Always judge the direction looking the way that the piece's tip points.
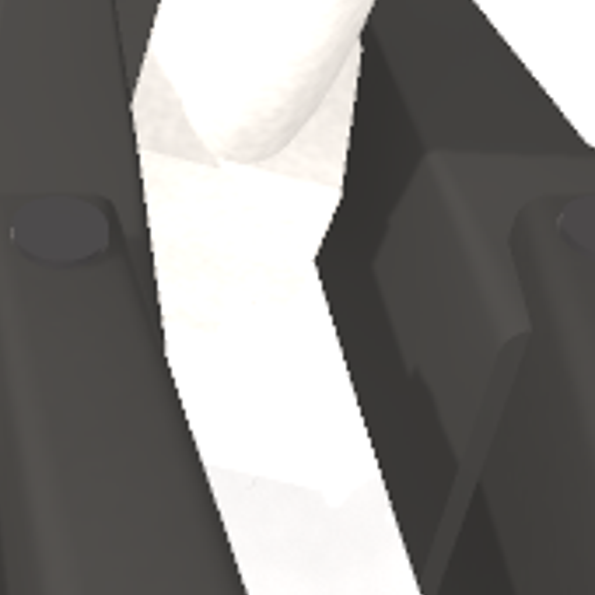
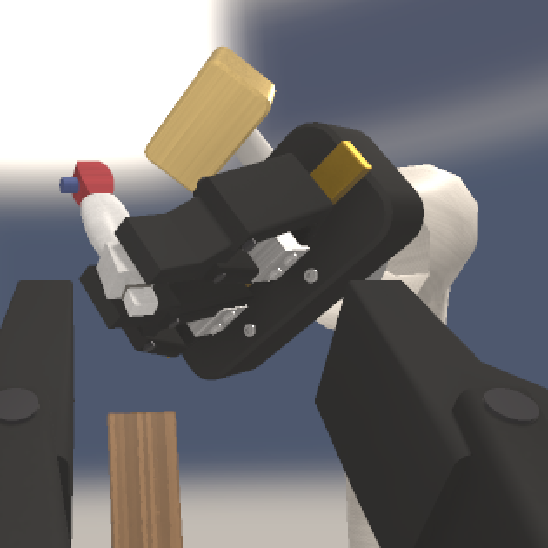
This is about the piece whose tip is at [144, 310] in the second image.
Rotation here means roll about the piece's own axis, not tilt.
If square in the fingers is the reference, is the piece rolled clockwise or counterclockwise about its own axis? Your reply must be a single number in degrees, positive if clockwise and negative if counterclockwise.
16
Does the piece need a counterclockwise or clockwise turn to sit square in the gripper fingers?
counterclockwise
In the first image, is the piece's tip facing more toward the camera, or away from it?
away
